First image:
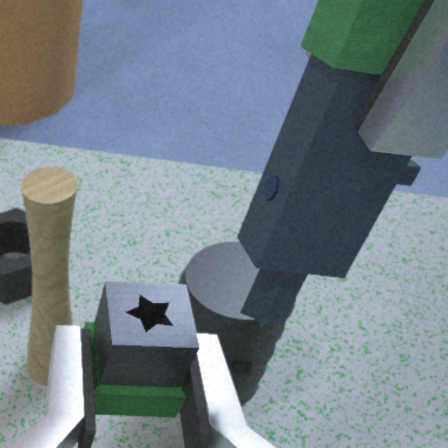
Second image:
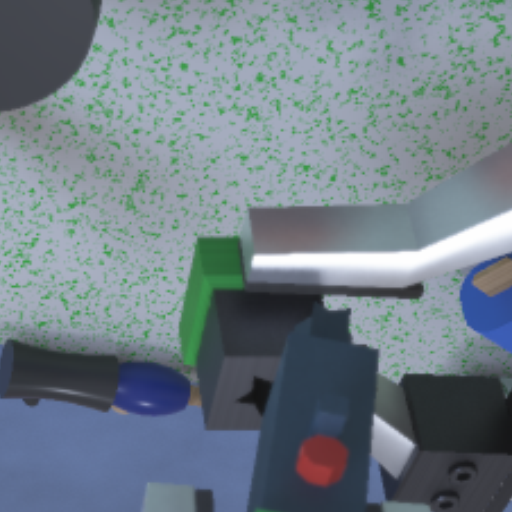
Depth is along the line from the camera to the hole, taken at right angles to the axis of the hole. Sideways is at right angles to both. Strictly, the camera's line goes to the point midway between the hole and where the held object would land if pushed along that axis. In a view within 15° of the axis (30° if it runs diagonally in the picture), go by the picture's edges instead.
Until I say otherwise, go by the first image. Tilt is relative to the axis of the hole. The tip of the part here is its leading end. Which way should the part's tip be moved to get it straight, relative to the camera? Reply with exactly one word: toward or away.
away
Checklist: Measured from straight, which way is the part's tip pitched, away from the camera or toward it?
The tip is pitched 16° toward the camera.
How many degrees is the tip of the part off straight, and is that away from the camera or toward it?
16°, toward the camera
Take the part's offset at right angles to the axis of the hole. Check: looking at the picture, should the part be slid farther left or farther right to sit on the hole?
Farther left
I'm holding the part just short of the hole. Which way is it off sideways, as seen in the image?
Right.
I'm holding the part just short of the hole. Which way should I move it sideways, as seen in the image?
Left.
